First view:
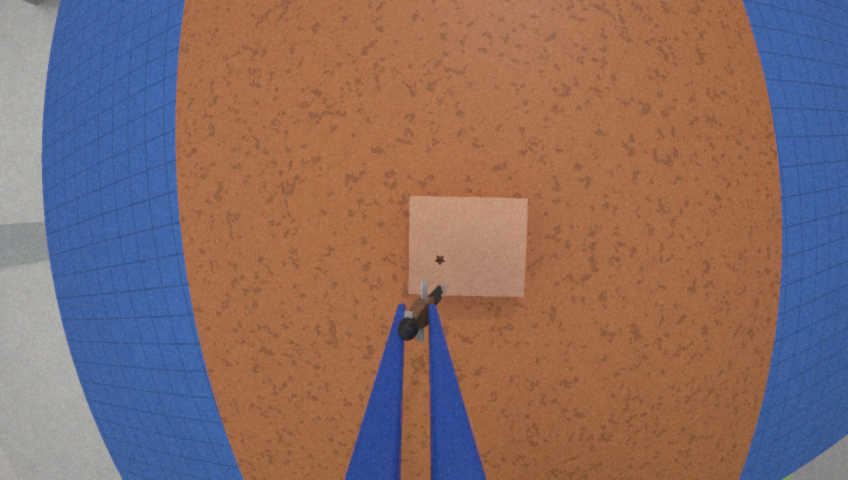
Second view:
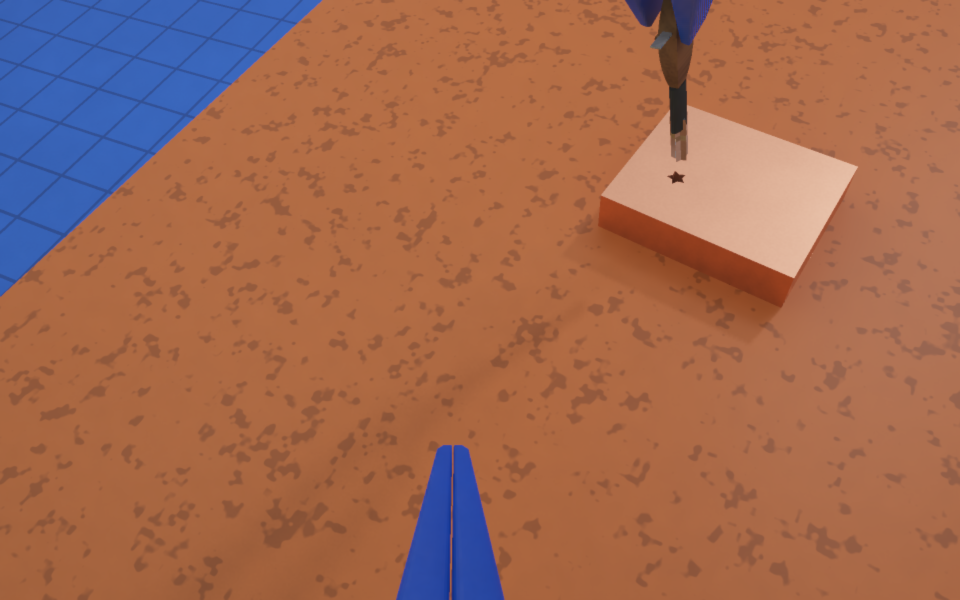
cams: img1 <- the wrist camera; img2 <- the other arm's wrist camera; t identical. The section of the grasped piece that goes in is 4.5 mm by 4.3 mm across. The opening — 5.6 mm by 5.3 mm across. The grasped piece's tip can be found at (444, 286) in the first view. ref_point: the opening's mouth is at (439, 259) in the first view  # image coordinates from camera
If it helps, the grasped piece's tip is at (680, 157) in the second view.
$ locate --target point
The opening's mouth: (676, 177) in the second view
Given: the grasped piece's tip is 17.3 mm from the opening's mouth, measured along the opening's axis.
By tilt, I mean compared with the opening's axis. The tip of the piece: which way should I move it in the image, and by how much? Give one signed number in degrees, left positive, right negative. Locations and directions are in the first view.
10°
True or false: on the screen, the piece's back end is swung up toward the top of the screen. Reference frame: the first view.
False
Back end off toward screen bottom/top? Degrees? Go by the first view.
Toward screen bottom, 2°
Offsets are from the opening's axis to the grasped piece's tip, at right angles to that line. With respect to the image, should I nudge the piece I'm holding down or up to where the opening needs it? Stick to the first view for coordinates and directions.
up
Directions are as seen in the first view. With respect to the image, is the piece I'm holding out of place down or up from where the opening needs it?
down
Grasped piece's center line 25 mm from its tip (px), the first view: (430, 302)
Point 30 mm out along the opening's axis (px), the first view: (436, 270)
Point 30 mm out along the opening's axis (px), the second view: (693, 95)
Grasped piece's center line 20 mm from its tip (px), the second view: (678, 95)
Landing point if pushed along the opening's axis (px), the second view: (671, 202)
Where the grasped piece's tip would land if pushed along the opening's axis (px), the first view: (445, 279)
